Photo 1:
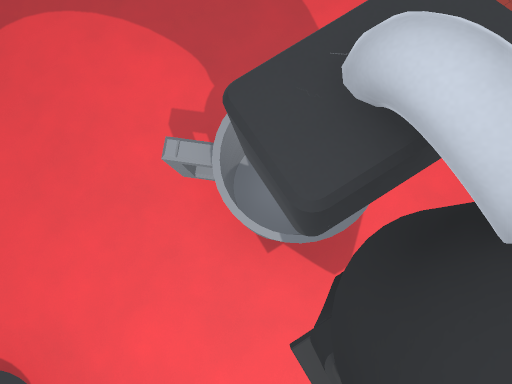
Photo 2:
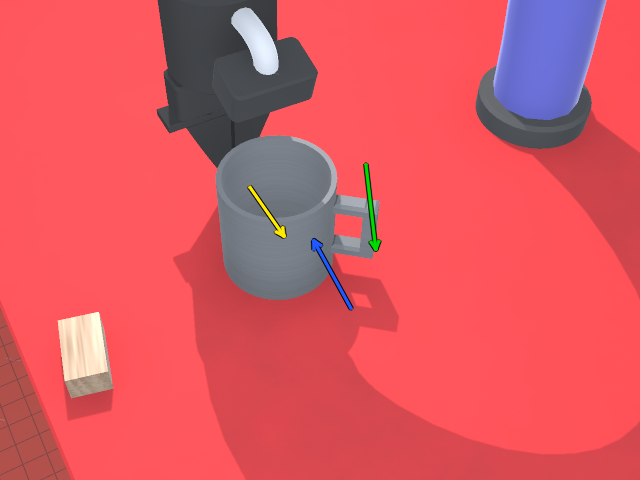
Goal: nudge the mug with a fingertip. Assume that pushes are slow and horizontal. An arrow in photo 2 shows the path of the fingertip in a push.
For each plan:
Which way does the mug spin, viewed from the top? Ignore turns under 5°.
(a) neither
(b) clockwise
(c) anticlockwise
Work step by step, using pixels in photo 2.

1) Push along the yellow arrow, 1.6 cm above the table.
Center of mass: (286, 225)
Path: (249, 187) to (284, 236)
Looking along the push, its line passes 0.1 cm left of the center of mass.
That leaves almost no lever to turn it.
Answer: a
